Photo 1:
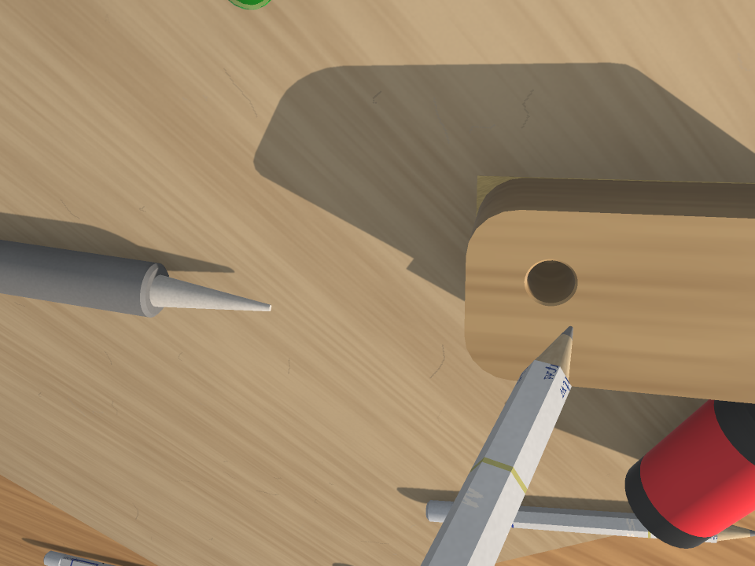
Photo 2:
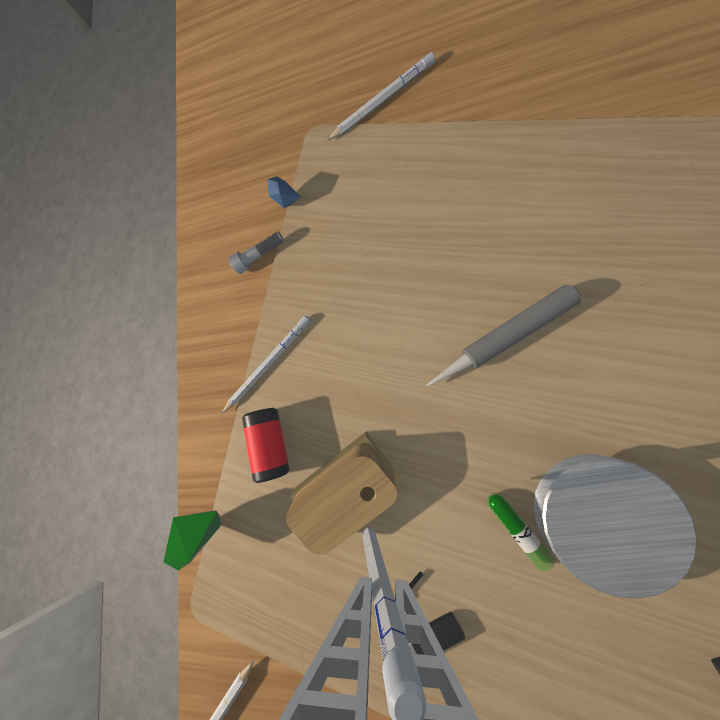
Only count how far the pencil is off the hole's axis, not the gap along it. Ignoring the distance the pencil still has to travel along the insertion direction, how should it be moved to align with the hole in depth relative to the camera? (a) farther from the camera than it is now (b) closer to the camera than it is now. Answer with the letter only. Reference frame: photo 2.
b
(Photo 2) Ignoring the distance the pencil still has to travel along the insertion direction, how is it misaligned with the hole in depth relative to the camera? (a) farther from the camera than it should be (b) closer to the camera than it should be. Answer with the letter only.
a
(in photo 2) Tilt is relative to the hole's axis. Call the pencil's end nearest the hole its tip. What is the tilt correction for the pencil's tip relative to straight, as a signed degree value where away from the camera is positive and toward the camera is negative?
-19°
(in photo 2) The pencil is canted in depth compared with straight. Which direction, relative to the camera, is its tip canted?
Away from the camera
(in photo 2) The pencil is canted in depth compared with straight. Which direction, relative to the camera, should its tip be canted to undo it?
Toward the camera
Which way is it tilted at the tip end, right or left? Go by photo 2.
left
